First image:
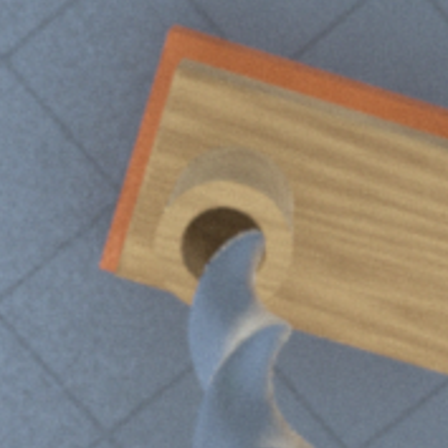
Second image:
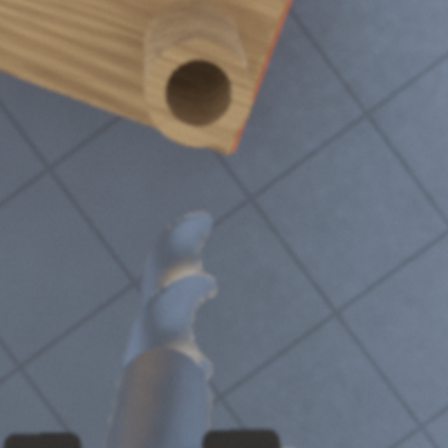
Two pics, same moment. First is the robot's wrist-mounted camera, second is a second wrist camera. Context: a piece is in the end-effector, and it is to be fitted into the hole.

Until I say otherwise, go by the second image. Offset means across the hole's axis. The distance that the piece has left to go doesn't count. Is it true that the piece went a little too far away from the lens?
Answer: Yes

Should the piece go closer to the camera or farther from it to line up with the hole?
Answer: Closer

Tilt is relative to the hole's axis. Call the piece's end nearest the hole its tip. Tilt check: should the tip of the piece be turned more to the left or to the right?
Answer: left

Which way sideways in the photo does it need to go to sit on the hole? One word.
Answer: right

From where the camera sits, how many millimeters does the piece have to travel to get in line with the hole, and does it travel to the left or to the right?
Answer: 4.5 mm, to the right

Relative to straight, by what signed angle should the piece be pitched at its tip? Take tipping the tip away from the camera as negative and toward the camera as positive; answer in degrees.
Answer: +7.1°

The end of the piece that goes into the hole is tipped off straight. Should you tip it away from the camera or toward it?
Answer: toward
